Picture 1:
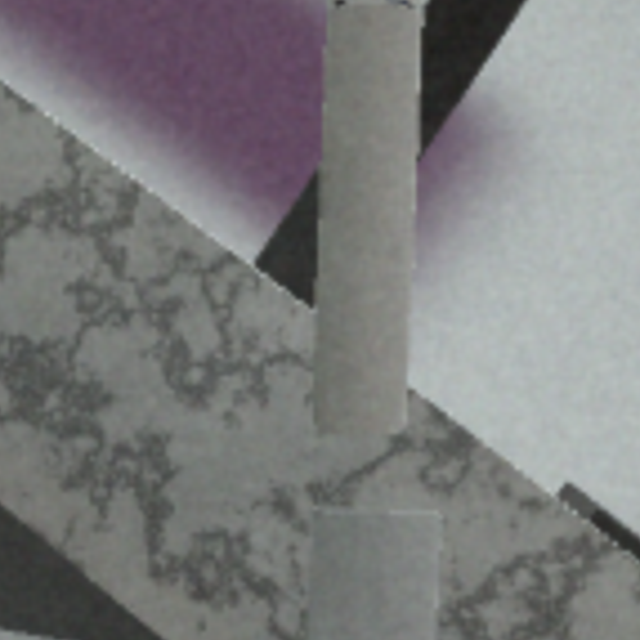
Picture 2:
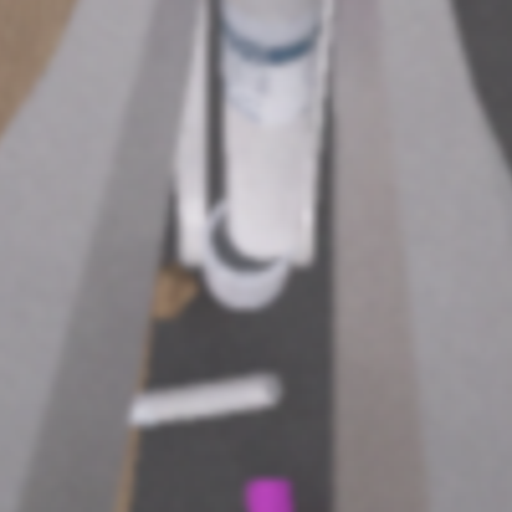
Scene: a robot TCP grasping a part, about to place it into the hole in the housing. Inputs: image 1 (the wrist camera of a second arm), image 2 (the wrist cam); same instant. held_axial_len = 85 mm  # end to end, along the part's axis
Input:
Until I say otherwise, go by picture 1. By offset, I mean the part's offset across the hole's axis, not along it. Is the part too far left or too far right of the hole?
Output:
left
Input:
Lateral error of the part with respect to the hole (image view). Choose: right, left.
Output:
Left
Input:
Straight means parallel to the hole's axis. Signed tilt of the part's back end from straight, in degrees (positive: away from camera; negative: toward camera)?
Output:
-13.2°
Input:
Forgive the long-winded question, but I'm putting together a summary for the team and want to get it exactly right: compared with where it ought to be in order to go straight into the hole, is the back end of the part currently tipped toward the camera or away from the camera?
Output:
Toward
